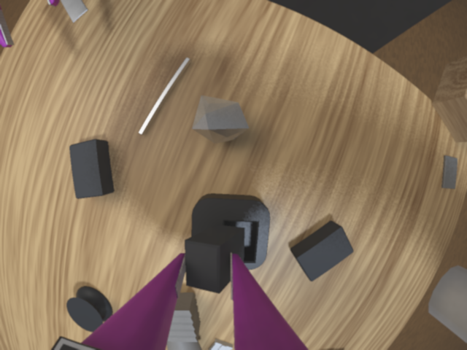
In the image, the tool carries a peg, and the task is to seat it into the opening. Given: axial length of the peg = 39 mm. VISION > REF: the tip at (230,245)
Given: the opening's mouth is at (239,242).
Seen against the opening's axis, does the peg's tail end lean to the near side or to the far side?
near side
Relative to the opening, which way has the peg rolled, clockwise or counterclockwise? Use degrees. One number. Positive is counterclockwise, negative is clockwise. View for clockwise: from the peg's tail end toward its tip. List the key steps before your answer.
Across its tip, its midline runs from (230,261) to (231,227)
Matched to the opening, that would run from (229,261) to (231,227)
So it's rolled about 2° counterclockwise
Final answer: 2
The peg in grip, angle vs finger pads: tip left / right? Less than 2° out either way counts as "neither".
right
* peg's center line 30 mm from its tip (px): (209,261)
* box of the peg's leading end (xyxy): [218, 226, 243, 263]
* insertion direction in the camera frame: [-0.03, -0.07, 1.00]
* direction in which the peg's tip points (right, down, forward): [0.34, 0.00, 0.94]
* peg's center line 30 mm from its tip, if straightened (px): (231,266)
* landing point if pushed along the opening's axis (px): (230,242)
